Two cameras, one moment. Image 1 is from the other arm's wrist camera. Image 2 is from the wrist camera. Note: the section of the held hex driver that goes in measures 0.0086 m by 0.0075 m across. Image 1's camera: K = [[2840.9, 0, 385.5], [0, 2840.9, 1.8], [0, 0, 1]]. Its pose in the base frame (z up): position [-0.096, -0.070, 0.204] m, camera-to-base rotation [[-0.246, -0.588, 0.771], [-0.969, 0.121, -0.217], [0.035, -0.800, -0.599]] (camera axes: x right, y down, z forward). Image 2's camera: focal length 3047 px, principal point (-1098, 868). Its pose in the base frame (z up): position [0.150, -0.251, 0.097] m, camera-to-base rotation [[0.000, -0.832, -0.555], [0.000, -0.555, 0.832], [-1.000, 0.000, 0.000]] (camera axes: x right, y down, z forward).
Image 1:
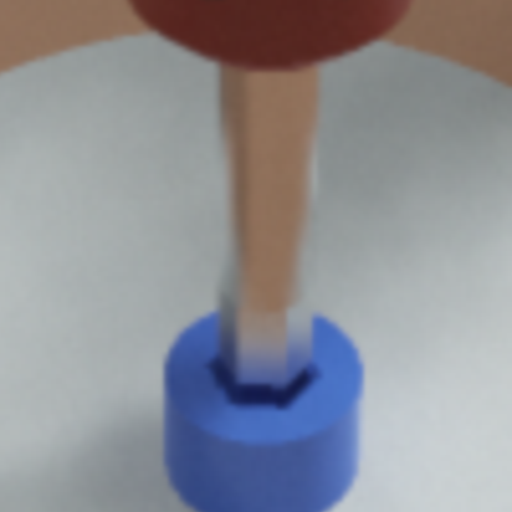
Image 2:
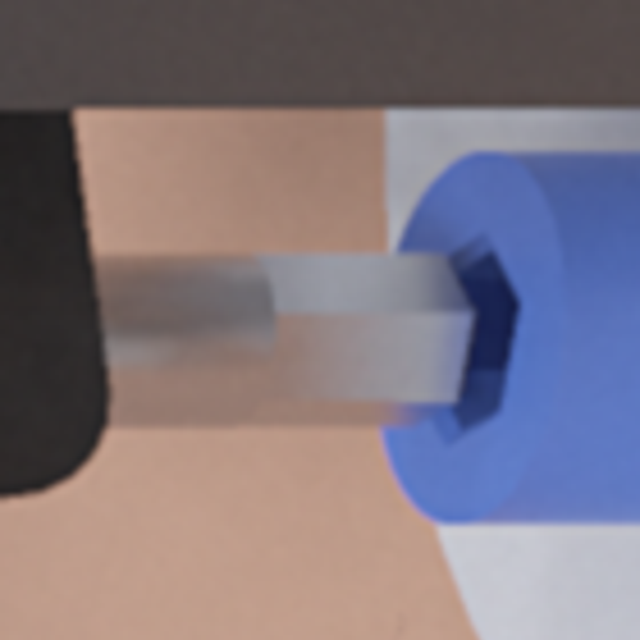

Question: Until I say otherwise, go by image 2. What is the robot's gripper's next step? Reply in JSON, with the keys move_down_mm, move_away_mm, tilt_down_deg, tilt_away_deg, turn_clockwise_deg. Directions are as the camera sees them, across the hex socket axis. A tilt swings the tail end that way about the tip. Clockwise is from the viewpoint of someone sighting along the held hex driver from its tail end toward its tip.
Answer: {"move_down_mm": -0.1, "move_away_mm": 0.2, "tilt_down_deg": 0, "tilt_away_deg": 0, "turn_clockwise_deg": 0}
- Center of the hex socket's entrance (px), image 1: (263, 370)
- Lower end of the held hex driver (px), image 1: (265, 360)
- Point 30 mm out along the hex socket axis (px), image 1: (266, 117)
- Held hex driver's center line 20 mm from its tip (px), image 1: (267, 194)
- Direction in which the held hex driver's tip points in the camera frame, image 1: [-0.04, 0.80, 0.60]
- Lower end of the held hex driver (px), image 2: (438, 341)
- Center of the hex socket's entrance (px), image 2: (464, 340)
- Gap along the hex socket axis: 1 mm
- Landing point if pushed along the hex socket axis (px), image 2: (466, 341)
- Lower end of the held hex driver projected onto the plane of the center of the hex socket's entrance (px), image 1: (265, 370)
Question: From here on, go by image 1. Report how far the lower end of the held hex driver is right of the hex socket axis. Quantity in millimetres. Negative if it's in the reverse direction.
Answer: 0
